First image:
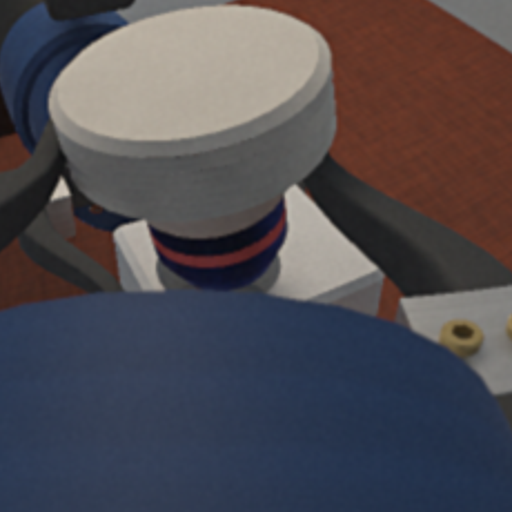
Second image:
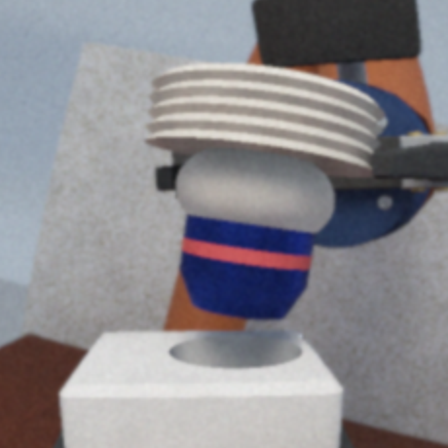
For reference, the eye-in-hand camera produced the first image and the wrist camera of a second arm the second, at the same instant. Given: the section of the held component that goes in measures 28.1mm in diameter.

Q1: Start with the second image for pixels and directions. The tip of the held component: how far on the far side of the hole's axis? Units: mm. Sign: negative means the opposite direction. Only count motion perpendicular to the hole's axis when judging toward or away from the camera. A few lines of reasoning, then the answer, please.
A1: The second image: tip at (238, 309), hole at (235, 350)
The first image: tip at (225, 255), hole at (218, 264)
Let g be the gap along the axis, d the offset away from the second image's camera, and s the offset to the right in the second image
s ≈ 0.6 mm
In the second image it looks 8.9 mm out along the axis: 0.97 g + 0.25 d = 8.9
In the first image it looks 1.8 mm out along the axis: 0.74 g - 0.63 d - 0.24 s = 1.8
Solving: g = 7.7 mm, d = 5.9 mm
=> 5.9
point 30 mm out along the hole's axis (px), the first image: (215, 154)
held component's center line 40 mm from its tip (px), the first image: (193, 99)
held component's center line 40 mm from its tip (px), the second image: (264, 127)
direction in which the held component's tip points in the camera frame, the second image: [-0.14, 0.97, 0.21]
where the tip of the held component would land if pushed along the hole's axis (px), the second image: (238, 343)
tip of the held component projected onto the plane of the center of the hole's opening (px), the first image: (225, 281)

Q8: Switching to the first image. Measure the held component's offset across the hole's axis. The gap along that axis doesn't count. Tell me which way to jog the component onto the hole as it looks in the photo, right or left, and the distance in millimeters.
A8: Left, 1.5 millimeters

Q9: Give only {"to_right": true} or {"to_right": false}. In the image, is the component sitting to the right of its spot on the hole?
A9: {"to_right": true}

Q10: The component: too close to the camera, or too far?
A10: Too close

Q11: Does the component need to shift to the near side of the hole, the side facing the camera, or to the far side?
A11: far
